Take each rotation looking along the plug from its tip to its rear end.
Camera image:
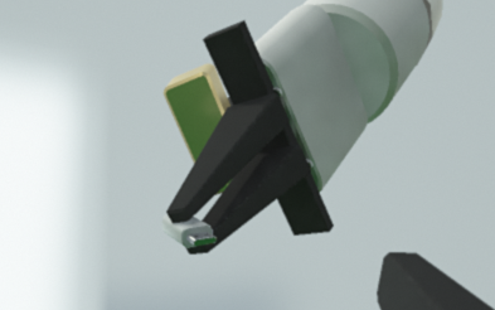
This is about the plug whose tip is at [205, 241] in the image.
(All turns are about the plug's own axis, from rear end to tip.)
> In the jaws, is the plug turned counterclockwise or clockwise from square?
clockwise
